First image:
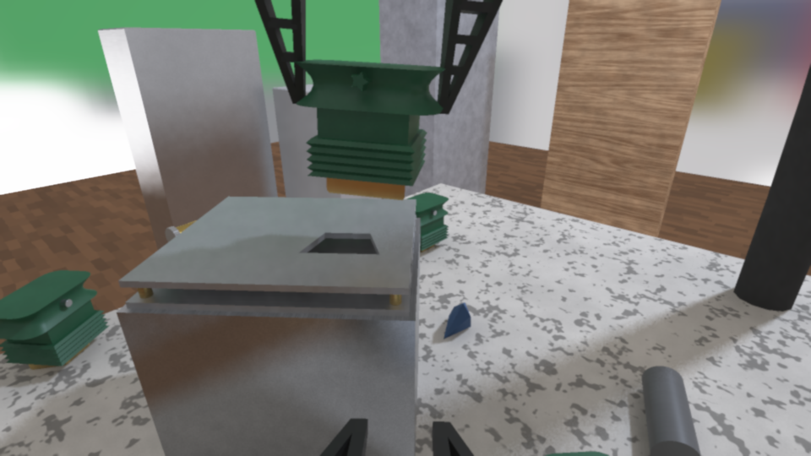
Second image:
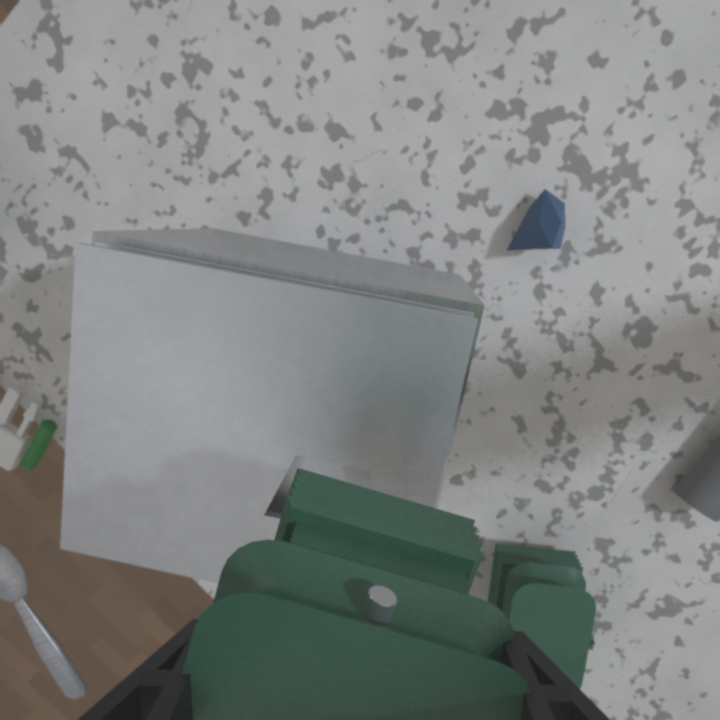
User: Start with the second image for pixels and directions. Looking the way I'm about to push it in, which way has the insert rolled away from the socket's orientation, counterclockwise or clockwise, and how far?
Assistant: Clockwise, 7°.
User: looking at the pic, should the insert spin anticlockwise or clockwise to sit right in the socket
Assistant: anticlockwise
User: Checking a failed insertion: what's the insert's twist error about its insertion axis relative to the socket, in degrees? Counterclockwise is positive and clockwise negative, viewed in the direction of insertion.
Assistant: -7°
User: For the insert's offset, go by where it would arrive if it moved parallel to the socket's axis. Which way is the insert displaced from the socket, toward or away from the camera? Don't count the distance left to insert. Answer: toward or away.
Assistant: toward
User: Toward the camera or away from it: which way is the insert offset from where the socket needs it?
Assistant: Toward
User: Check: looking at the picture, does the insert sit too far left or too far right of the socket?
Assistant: Too far right
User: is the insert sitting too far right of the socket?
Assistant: yes
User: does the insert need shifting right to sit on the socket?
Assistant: no
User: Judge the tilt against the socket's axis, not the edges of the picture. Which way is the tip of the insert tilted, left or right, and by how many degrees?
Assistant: Left, 3 degrees
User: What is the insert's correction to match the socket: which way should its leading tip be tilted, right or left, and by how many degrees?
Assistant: Right, 3 degrees
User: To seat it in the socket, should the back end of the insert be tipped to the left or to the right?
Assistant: left
